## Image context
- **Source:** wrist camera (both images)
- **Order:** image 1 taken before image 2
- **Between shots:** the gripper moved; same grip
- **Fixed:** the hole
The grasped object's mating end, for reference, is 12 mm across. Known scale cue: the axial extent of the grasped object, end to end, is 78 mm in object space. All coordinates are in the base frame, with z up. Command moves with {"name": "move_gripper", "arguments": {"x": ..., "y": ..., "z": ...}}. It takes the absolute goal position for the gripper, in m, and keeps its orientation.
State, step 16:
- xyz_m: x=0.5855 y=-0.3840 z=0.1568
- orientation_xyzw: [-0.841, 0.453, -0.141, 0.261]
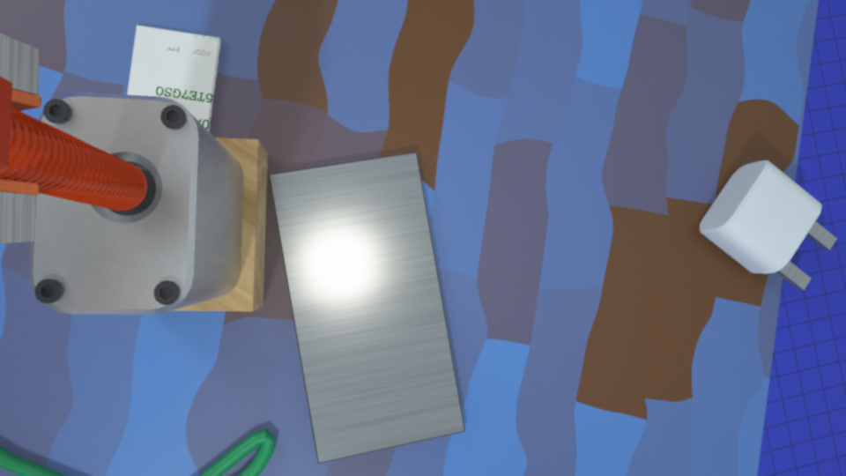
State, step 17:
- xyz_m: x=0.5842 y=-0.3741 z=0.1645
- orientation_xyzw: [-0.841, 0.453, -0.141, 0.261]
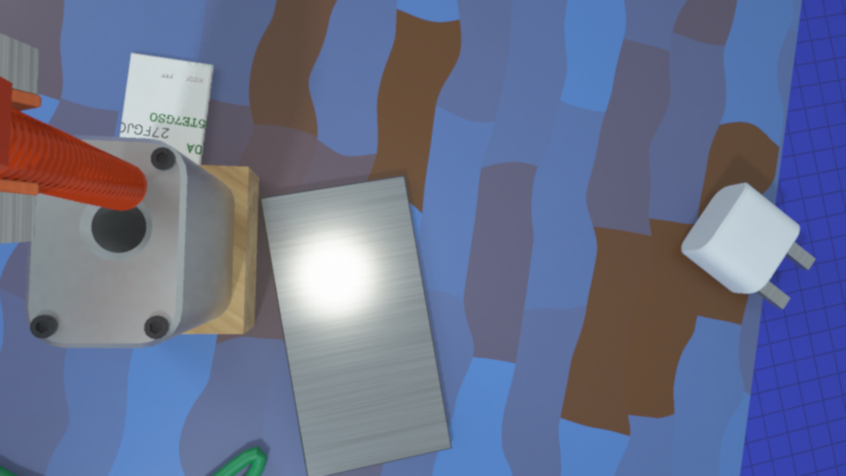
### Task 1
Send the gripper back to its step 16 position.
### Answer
{"name": "move_gripper", "arguments": {"x": 0.5855, "y": -0.3840, "z": 0.1568}}

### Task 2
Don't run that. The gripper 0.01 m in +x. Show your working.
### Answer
Now at x=0.5842 y=-0.3741 z=0.1645
Move by x=0.0100 y=0.0000 z=0.0000
x: 0.5842 + 0.0100 = 0.5942
y: -0.3741 + 0.0000 = -0.3741
z: 0.1645 + 0.0000 = 0.1645
Answer: {"name": "move_gripper", "arguments": {"x": 0.5942, "y": -0.3741, "z": 0.1645}}
